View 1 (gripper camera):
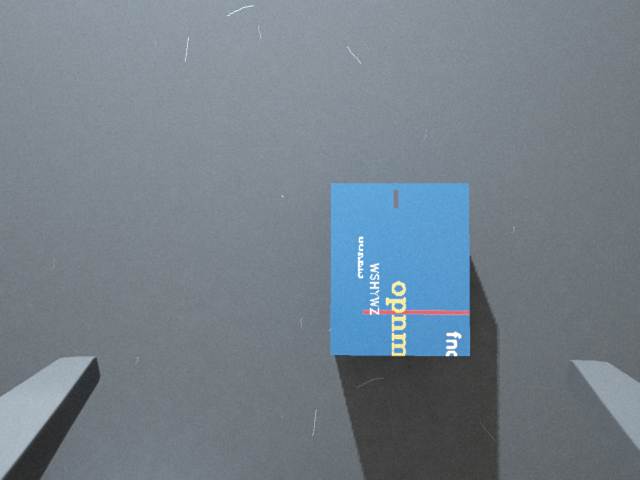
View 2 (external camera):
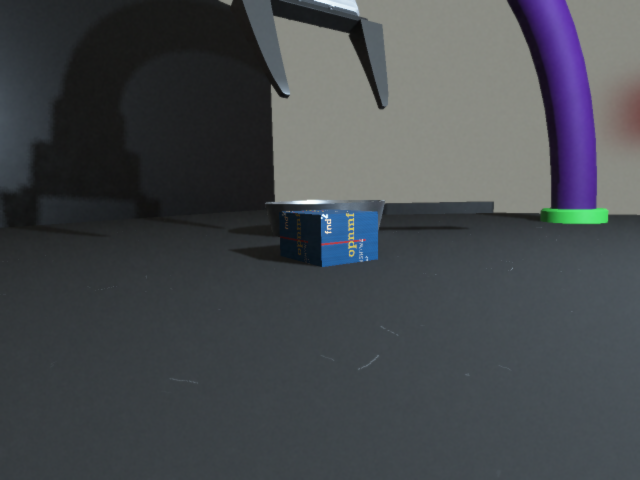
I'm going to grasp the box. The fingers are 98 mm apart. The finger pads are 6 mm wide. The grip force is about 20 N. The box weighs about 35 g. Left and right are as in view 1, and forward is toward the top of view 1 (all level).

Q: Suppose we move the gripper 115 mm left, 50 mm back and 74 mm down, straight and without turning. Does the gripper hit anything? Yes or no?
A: No

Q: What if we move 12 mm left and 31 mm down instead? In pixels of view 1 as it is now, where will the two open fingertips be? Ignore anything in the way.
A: (105, 341) and (468, 344)

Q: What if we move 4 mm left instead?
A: (80, 366) and (548, 369)

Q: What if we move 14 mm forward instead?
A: (99, 301) and (566, 304)

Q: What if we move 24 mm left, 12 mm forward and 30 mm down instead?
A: (61, 296) and (425, 298)
